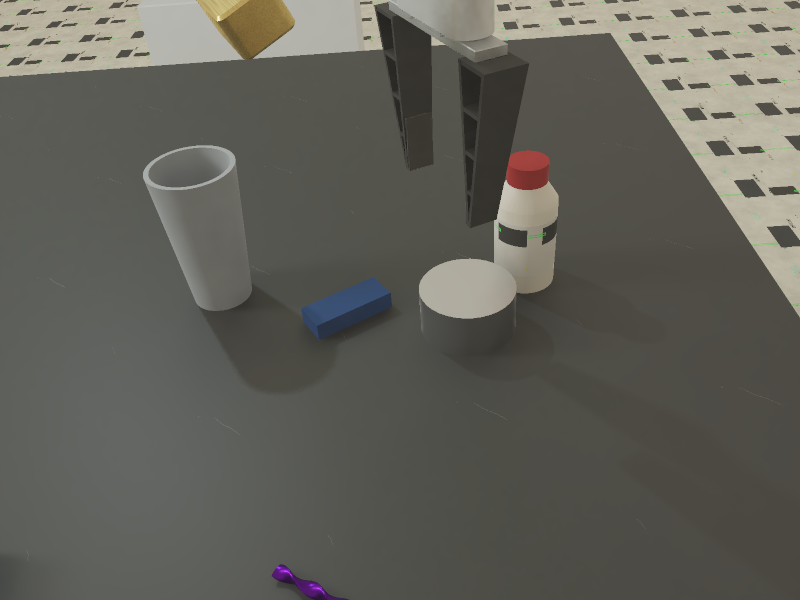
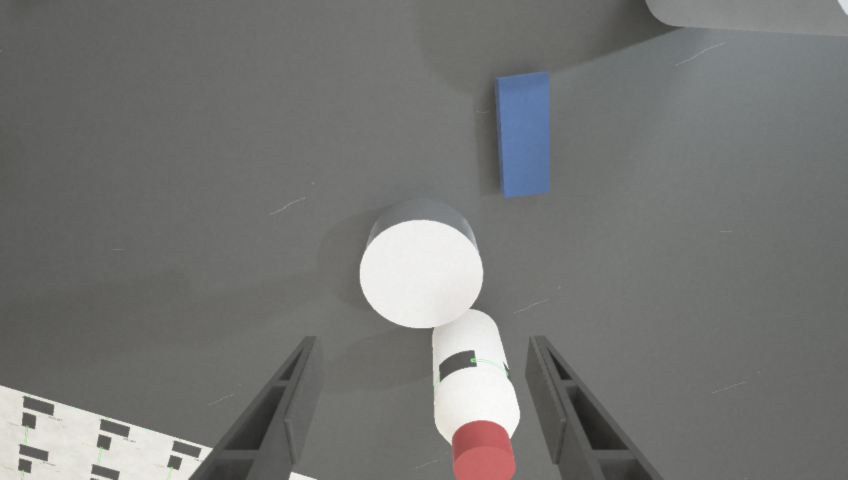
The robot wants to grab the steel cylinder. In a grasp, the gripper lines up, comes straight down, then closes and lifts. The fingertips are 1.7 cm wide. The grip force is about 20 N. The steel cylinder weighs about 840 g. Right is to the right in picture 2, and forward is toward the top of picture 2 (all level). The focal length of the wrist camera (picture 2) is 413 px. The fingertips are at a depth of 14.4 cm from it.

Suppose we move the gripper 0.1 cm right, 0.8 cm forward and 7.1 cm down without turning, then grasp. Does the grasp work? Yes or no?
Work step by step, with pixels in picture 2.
Open fingertips: (356, 248) and (498, 248)
Their height above the table: 3.6 cm
Way in: clear.
Between the pads: nothing. They close 0.3 cm short of it.
Answer: No

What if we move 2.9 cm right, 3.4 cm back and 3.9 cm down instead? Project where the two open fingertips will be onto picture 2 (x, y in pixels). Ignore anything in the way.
(410, 357) and (561, 357)

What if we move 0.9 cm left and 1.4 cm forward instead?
(293, 323) and (505, 323)
